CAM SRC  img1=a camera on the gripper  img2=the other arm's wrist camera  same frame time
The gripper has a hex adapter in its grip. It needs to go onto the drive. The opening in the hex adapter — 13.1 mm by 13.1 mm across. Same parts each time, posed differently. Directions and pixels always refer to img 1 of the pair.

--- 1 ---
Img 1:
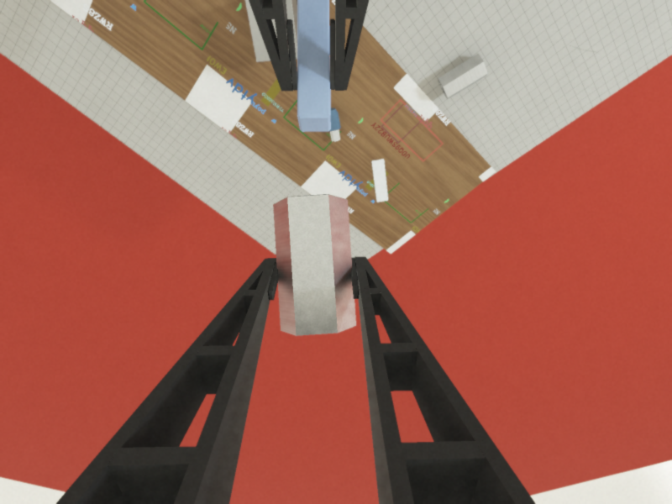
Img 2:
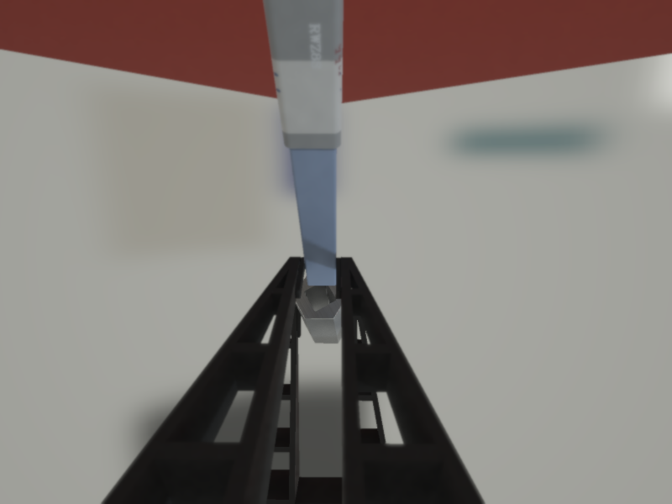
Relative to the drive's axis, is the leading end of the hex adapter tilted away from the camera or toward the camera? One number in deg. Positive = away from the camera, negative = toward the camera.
-6
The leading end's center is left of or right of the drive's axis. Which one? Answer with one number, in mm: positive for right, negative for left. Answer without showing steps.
-1.9
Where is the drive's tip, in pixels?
(314, 125)
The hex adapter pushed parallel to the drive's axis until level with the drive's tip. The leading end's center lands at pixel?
(310, 130)

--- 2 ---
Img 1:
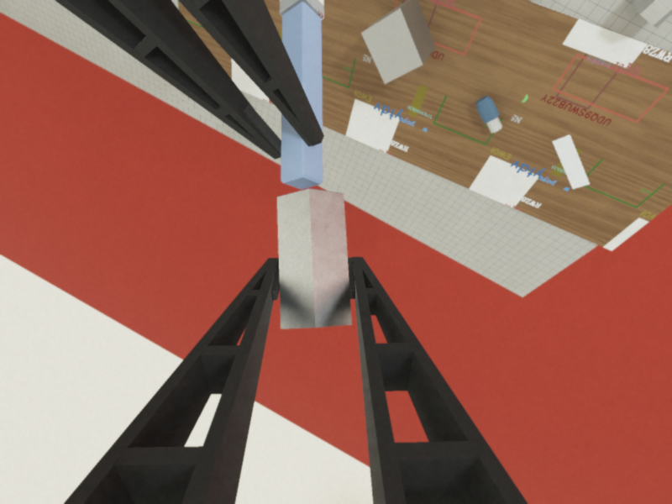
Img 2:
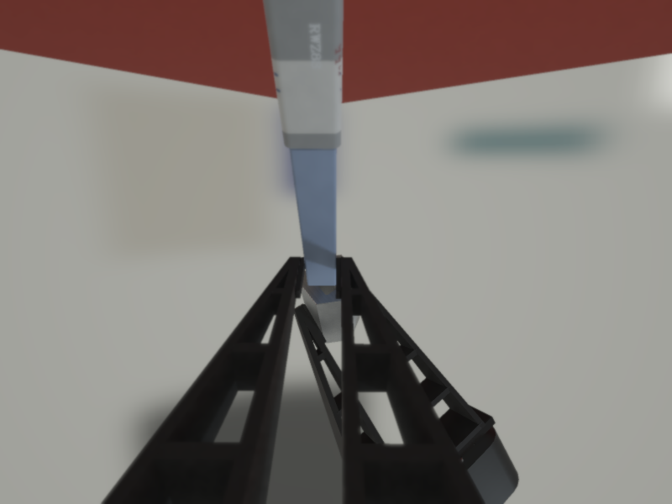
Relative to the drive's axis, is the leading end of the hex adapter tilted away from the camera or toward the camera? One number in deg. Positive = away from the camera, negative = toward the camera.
2
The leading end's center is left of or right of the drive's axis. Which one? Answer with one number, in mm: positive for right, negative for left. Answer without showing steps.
3.8
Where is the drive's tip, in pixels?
(302, 183)
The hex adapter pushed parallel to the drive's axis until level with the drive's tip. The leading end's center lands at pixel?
(311, 183)

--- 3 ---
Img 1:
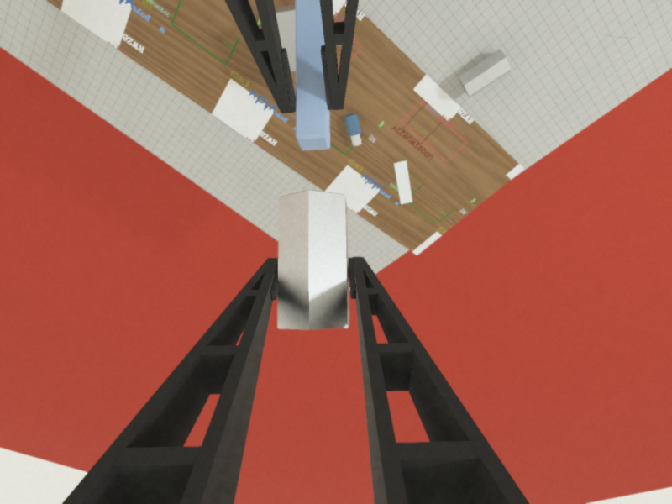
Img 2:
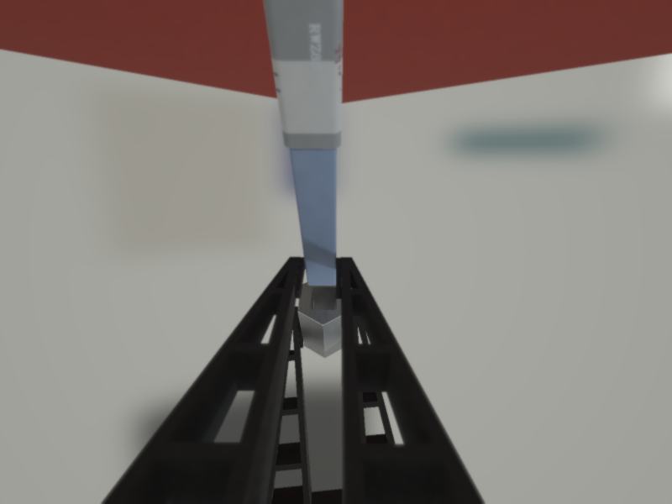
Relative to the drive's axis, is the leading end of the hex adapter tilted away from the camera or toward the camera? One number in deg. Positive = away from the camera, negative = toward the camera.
0
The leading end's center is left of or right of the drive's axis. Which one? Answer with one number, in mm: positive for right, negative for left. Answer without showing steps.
0.1
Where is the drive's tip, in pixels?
(313, 144)
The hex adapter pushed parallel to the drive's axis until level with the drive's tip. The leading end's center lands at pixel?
(313, 144)

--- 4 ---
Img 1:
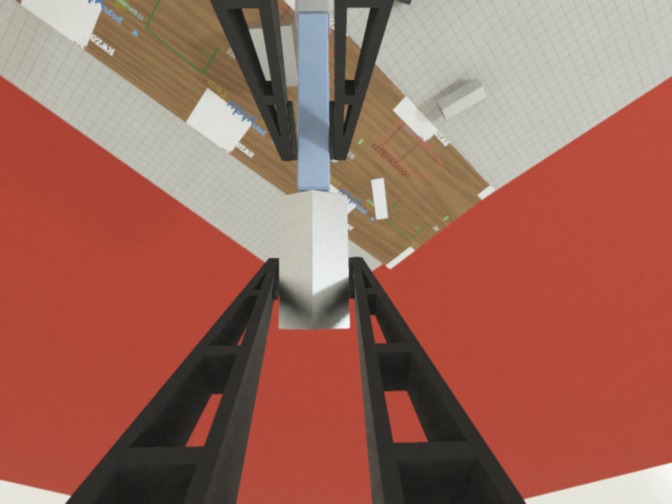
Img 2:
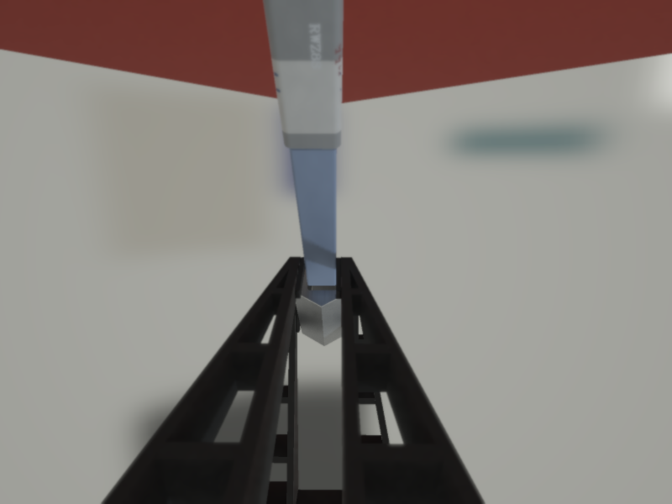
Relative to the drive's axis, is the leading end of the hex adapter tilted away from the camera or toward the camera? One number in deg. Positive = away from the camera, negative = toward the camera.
0
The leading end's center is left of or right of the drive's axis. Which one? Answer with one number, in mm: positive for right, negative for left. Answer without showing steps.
0.0
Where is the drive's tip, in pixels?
(314, 193)
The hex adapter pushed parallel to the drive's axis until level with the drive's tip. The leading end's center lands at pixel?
(314, 193)

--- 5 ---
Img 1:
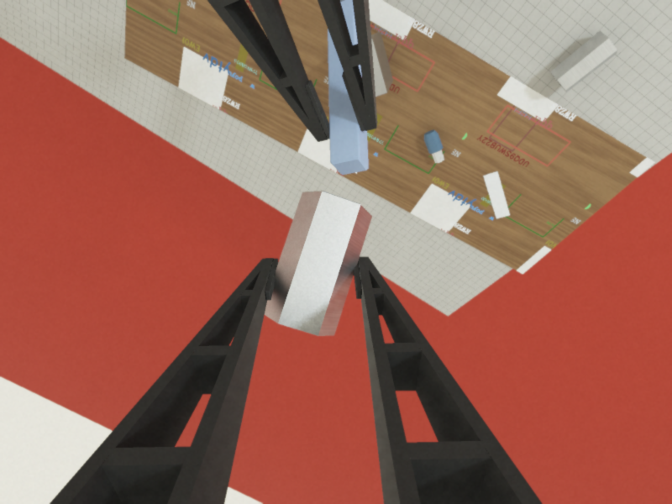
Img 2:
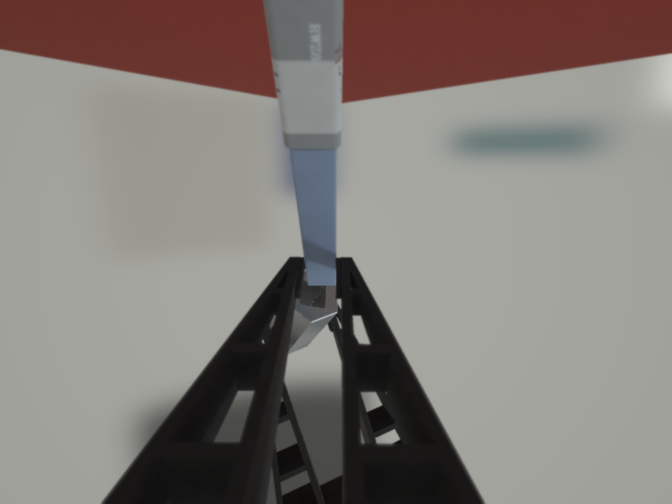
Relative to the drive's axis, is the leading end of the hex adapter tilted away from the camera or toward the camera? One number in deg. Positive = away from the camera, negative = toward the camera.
-7
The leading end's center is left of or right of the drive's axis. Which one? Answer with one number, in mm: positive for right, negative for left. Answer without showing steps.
-5.2
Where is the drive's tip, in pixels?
(349, 167)
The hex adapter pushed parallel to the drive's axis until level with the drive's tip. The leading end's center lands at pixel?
(337, 167)

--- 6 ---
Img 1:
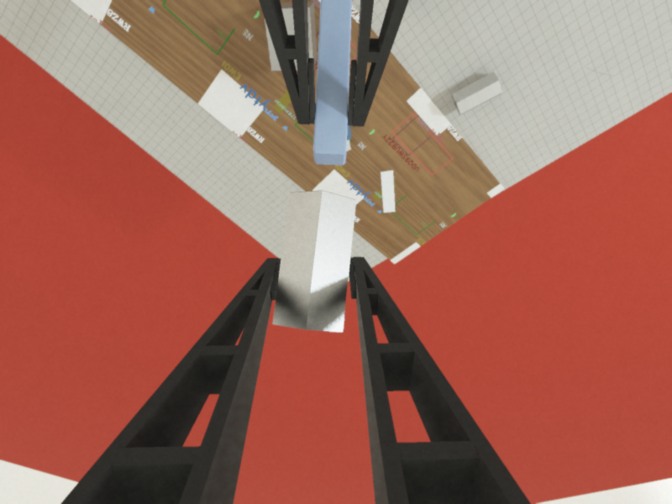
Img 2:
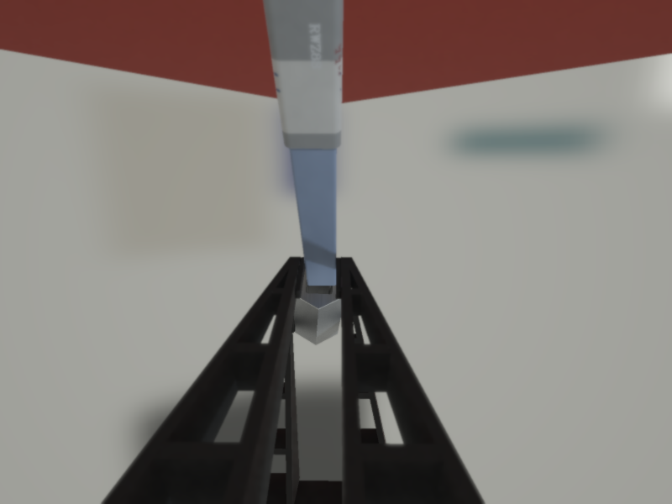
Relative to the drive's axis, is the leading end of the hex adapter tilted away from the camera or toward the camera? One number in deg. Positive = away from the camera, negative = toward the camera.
0
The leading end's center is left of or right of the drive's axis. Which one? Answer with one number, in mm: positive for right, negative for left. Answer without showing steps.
-1.8
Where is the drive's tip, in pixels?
(329, 159)
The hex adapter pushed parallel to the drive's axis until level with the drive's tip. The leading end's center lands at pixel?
(325, 164)
